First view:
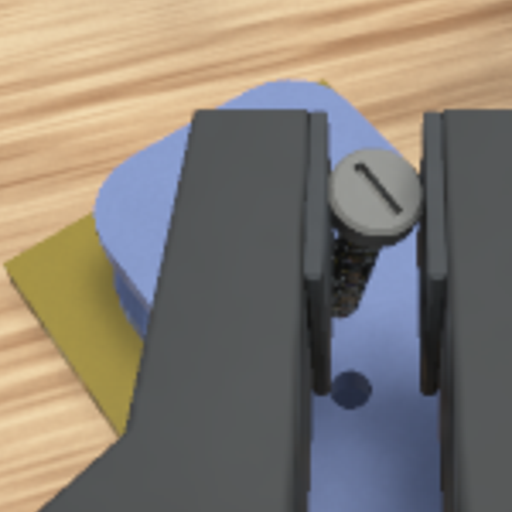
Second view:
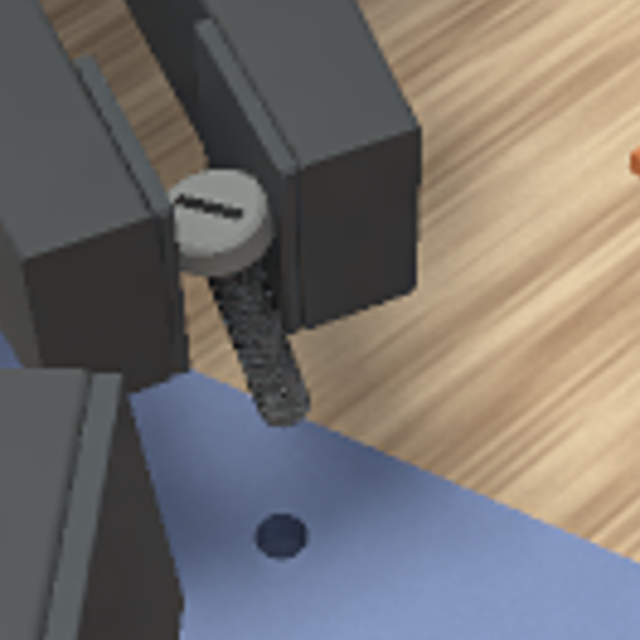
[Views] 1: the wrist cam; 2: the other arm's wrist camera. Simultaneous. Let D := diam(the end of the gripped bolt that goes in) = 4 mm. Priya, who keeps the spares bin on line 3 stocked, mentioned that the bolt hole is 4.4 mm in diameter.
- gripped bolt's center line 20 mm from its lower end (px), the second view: [217, 230]
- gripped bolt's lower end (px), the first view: [338, 299]

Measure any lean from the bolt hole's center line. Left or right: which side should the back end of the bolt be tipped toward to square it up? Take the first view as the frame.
Left

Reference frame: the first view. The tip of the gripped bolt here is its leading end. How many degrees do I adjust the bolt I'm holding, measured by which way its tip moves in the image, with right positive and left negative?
9°
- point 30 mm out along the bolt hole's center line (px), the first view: [345, 228]
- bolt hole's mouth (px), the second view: [281, 536]

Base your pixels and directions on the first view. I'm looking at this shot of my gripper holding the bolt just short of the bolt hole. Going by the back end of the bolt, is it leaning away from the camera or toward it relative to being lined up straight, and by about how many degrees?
Toward the camera, 9°

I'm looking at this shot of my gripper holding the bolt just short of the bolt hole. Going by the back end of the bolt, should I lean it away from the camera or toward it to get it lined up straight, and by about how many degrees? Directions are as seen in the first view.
Away from the camera, 9°
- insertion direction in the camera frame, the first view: [0.00, 0.61, 0.79]
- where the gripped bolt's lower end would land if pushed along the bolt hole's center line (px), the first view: [342, 389]
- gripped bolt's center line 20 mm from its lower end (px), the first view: [373, 202]
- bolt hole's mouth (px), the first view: [350, 389]
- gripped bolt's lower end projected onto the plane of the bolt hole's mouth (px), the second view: [291, 533]
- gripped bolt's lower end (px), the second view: [285, 408]
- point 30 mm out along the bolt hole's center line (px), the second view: [270, 317]
